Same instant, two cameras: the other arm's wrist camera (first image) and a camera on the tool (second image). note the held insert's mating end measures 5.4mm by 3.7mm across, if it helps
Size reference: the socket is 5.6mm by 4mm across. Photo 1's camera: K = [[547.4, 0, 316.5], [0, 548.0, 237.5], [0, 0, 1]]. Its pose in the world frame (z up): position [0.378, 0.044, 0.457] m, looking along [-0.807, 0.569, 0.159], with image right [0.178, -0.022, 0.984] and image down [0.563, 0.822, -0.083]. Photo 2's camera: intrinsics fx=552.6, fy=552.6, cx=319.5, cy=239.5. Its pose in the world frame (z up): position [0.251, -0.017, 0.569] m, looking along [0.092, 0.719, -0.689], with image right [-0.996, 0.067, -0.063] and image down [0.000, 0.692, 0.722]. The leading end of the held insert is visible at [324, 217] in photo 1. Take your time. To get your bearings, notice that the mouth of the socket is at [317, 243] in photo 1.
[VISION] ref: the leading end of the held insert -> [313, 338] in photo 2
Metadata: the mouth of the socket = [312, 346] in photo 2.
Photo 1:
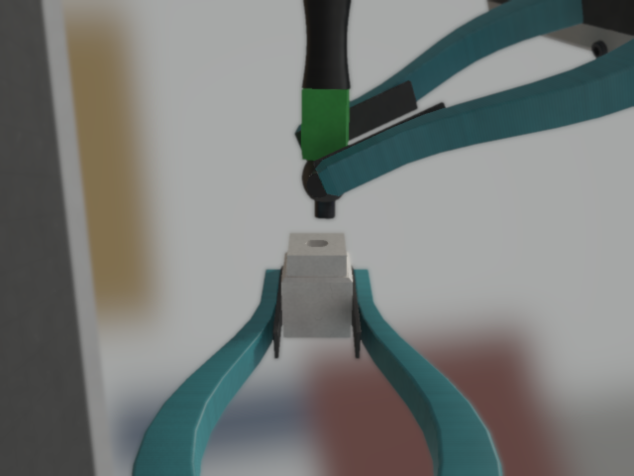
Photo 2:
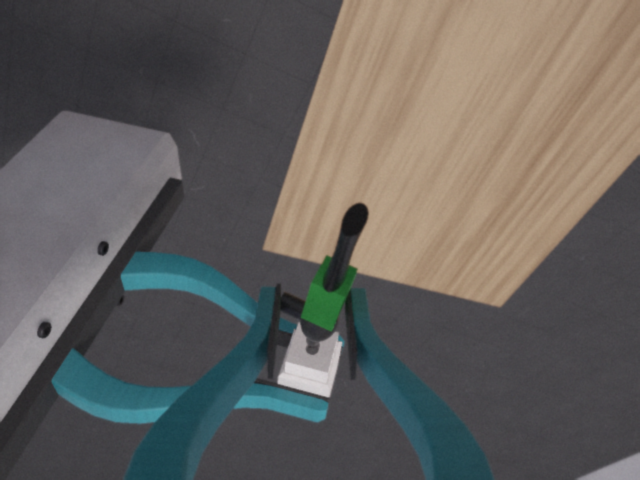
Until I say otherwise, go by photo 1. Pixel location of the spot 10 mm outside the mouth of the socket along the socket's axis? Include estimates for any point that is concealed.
[317, 206]

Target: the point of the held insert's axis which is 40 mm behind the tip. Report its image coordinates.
[326, 43]

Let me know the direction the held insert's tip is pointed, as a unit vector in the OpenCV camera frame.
[-0.01, 0.94, 0.34]

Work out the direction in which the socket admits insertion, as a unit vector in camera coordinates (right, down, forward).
[0.00, 0.90, 0.44]

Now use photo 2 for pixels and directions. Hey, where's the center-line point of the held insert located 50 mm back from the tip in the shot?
[354, 221]

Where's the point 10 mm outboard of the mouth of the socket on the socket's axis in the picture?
[315, 327]

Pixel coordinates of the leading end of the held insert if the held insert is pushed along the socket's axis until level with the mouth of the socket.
[311, 352]

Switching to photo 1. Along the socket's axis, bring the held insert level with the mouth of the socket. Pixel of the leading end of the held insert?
[324, 243]

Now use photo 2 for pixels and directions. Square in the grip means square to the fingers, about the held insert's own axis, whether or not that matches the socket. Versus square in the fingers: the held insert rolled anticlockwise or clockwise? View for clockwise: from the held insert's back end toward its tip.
Clockwise

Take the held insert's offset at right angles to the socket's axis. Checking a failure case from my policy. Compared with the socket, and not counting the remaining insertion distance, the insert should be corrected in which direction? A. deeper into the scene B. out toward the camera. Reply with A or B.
A

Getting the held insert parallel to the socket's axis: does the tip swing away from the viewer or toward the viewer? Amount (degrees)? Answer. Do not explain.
Toward, 1°

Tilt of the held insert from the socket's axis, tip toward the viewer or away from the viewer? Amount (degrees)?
Away, 1°

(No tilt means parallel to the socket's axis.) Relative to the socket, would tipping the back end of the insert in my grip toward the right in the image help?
No

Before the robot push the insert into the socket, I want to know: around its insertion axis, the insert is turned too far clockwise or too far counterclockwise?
Too far clockwise

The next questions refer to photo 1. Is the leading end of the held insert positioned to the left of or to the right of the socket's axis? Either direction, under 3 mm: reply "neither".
neither
